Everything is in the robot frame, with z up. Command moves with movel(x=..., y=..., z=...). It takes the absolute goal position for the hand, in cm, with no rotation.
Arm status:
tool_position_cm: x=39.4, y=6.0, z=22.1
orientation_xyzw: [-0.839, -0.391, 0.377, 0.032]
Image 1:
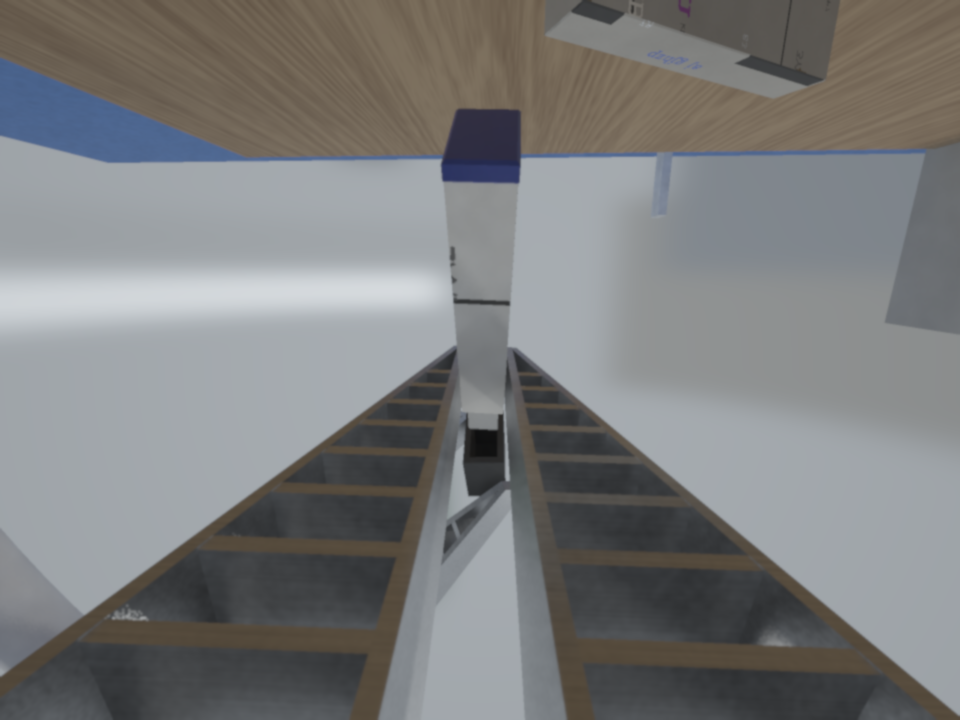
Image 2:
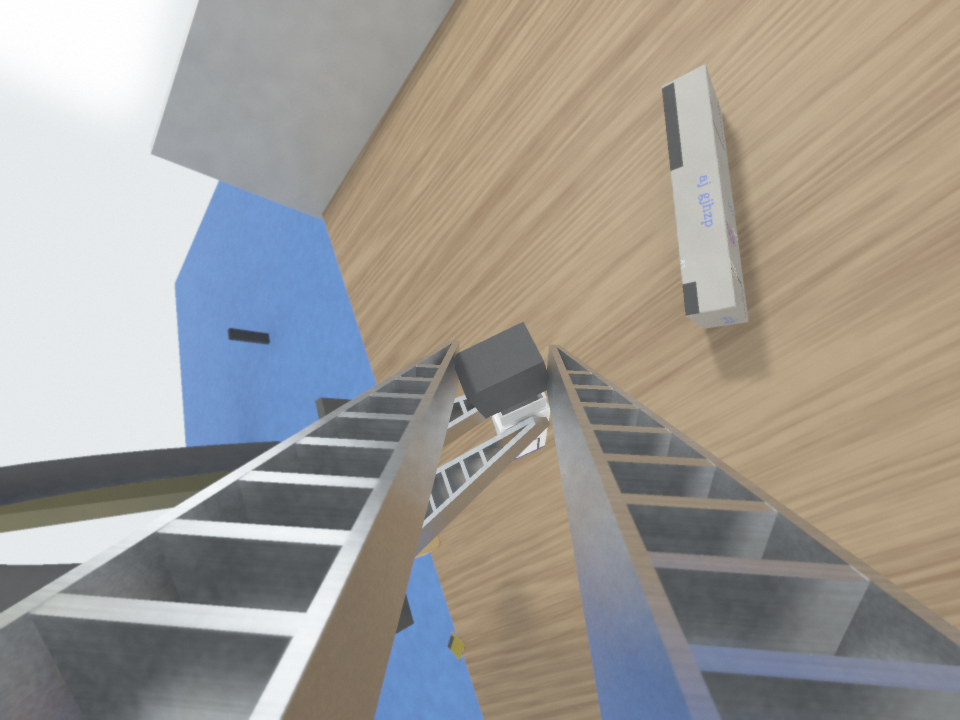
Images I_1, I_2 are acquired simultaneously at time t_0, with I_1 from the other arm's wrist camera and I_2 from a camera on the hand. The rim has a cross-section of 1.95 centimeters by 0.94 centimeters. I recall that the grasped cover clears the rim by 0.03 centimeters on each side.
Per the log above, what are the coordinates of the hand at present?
x=39.4, y=6.0, z=22.1
